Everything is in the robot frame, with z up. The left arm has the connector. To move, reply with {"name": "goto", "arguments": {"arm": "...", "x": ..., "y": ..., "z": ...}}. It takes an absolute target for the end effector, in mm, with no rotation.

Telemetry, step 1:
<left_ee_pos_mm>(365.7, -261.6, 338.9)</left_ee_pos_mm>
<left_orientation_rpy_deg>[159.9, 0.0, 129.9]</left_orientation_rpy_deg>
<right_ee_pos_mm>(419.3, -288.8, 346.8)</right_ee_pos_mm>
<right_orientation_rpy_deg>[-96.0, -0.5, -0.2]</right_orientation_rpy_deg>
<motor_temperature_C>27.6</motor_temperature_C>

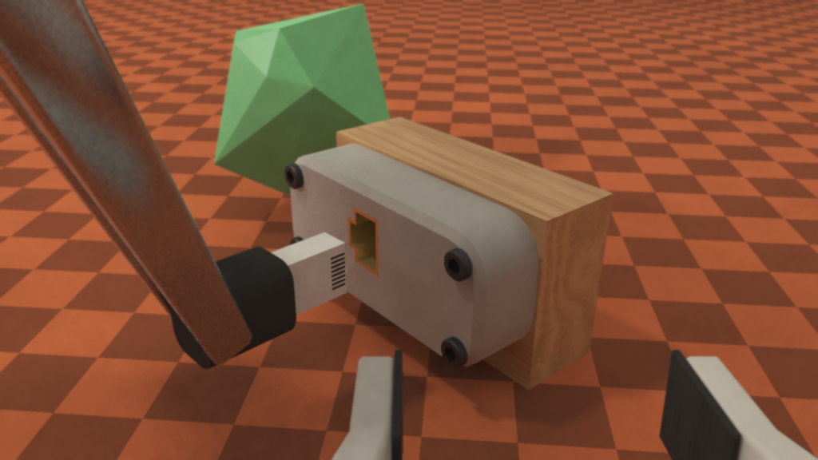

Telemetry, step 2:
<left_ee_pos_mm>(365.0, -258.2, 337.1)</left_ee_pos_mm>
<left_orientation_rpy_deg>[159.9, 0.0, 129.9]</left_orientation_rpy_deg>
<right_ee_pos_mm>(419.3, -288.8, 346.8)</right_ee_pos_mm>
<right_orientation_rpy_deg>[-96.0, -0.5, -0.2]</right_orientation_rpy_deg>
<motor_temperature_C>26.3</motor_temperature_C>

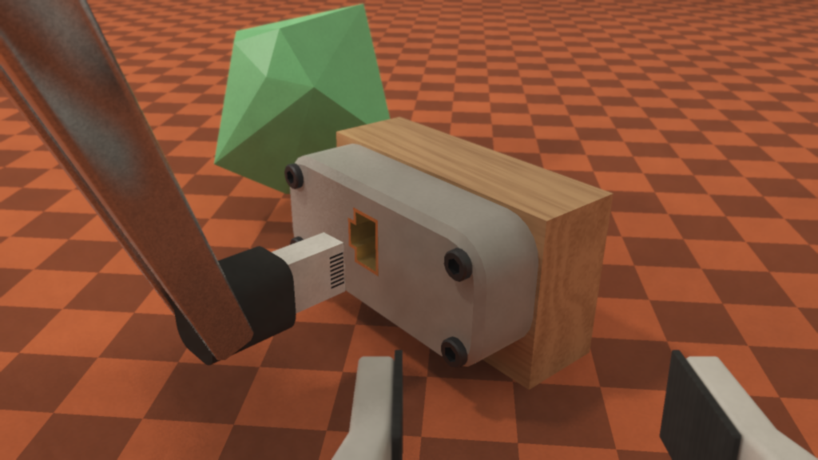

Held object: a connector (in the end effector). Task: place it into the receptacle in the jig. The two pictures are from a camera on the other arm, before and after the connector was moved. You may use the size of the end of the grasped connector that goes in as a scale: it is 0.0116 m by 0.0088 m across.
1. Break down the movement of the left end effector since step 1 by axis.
(-0.7, 3.4, -1.8)
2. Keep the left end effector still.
{"name": "goto", "arguments": {"arm": "left", "x": 365.0, "y": -258.2, "z": 337.1}}
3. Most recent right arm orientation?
[-96.0, -0.5, -0.2]
